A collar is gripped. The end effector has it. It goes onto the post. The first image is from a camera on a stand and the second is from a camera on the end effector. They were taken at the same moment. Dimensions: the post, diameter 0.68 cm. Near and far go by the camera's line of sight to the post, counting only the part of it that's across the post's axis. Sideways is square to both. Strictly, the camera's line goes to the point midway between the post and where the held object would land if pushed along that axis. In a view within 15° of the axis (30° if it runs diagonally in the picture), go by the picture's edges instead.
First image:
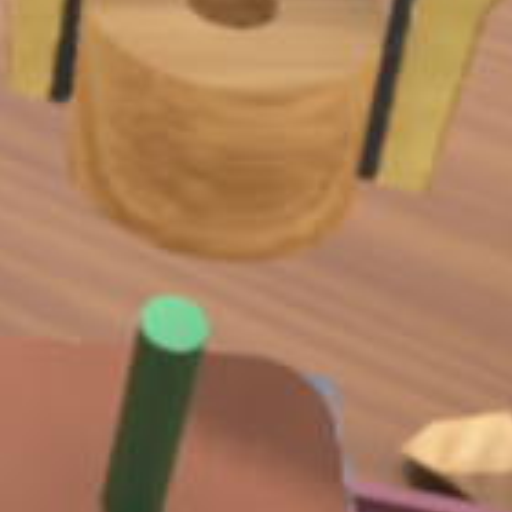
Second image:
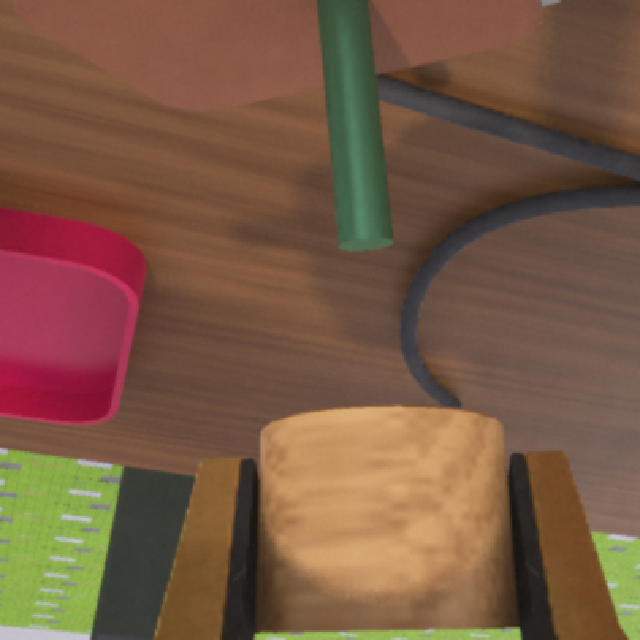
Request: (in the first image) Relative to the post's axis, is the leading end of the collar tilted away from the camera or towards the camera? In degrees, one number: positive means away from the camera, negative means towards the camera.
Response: -10
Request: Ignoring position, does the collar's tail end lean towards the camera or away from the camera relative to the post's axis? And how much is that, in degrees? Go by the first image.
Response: away, 10°
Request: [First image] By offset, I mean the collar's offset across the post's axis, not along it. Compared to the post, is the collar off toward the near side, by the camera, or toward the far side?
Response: Toward the far side, 2.1 mm.
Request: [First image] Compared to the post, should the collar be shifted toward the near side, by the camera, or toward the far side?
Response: Toward the near side, 2.1 mm.
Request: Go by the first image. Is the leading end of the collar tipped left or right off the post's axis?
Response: right
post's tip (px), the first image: [174, 323]
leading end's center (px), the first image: [208, 170]
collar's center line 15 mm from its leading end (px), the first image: [226, 44]
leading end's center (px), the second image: [382, 430]
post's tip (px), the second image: [366, 244]
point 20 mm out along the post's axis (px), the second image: [382, 415]
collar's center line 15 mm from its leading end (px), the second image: [385, 578]
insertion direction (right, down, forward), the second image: [-0.09, -0.95, 0.30]
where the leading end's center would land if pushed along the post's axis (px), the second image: [363, 241]
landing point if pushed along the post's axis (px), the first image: [176, 306]
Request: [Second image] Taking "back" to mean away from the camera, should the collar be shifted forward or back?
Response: back
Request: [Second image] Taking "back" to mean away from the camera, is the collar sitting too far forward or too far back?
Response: too far forward
